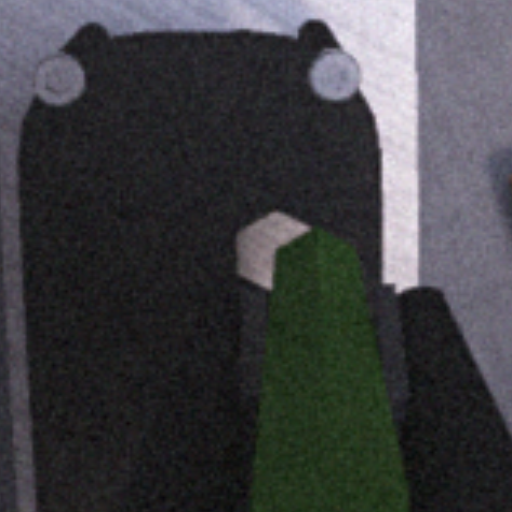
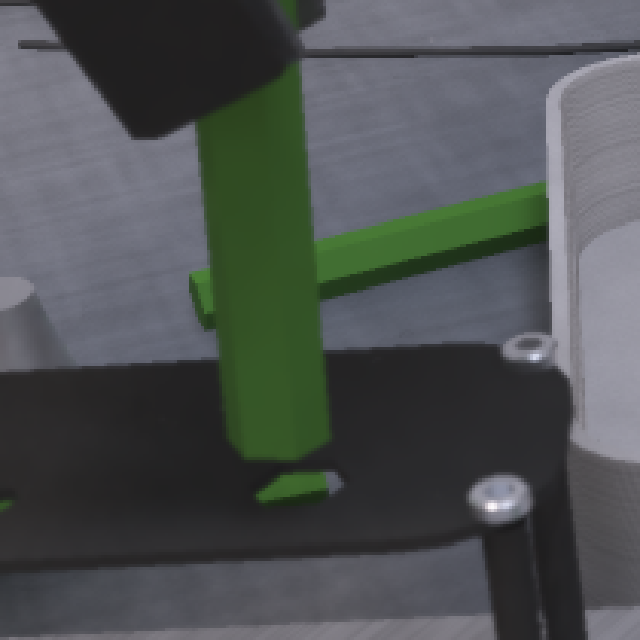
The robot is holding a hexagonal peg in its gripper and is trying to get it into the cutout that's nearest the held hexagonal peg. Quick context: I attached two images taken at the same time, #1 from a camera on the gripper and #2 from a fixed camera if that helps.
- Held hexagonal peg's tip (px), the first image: (315, 270)
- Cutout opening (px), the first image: (277, 254)
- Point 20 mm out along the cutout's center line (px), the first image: (282, 301)
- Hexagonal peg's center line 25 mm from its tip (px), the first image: (318, 317)
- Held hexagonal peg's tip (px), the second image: (278, 438)
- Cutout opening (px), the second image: (299, 482)
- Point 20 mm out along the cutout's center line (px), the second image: (266, 309)
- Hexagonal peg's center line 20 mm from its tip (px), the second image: (261, 254)
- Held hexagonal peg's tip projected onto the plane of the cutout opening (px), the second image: (291, 502)
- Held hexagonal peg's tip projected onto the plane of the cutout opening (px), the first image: (312, 254)
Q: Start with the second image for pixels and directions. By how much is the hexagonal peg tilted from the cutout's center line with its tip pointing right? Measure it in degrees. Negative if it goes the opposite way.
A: -5.0
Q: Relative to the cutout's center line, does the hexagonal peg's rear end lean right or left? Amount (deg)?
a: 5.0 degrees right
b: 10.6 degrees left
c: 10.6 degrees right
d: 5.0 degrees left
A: a
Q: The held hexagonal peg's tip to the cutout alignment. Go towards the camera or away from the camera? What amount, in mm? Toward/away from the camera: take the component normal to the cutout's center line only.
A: 4 mm away
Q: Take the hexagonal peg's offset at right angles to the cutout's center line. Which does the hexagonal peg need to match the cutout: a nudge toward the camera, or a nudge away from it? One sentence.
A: It needs a nudge away from the camera.
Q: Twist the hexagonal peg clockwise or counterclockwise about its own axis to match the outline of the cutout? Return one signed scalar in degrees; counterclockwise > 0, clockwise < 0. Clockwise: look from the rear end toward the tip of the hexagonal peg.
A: +0.5
